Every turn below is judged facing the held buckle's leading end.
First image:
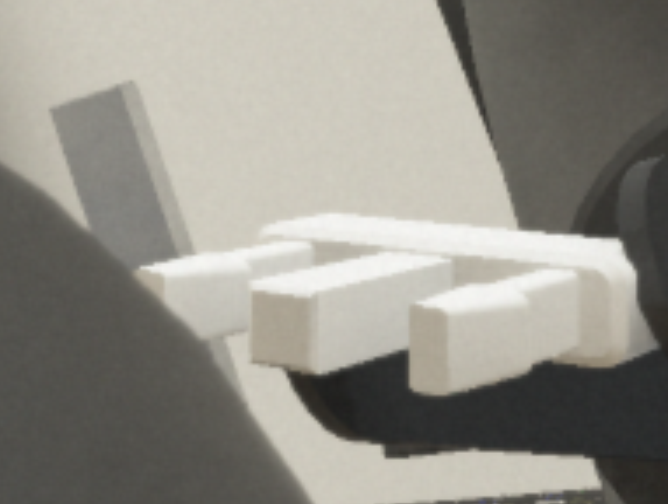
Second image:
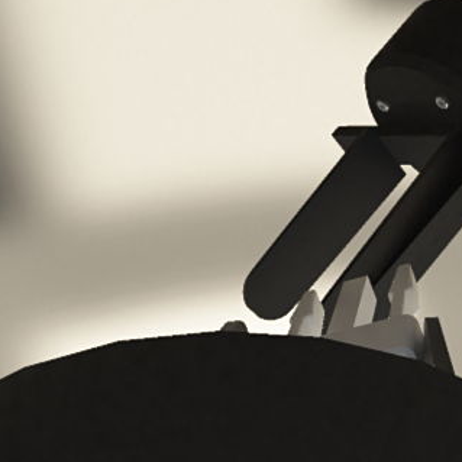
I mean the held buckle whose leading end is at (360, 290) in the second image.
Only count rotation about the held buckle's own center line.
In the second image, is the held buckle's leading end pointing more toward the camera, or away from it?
away
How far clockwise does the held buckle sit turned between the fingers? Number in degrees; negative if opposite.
18
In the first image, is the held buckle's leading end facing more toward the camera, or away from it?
toward
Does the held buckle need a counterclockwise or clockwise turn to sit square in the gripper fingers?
counterclockwise
